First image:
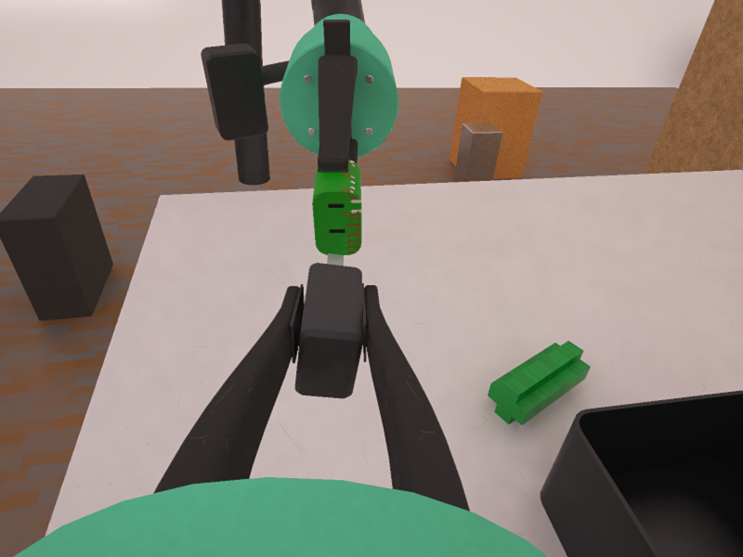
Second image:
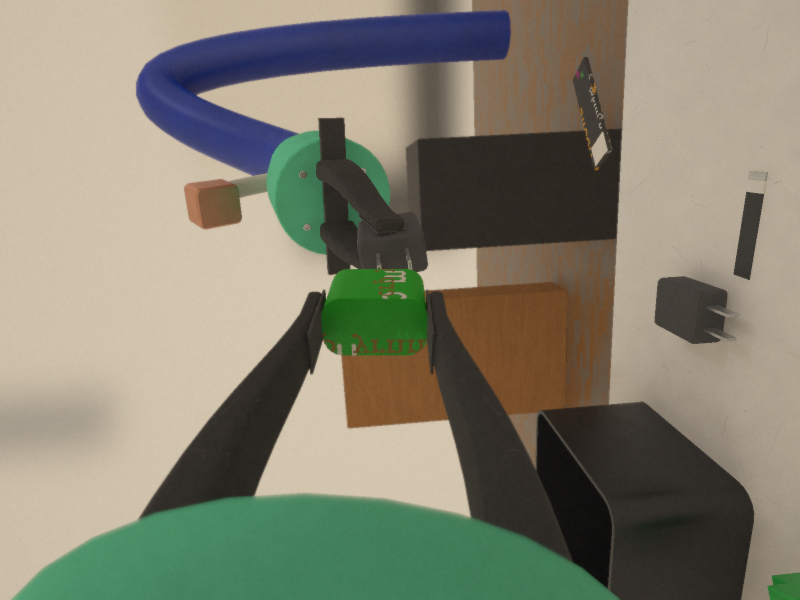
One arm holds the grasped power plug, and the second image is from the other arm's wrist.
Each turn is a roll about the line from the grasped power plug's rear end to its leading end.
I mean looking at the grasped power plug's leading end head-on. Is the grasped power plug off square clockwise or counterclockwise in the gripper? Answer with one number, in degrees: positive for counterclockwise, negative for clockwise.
8.8
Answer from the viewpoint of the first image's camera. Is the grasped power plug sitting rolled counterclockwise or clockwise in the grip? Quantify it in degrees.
clockwise, 8.8°
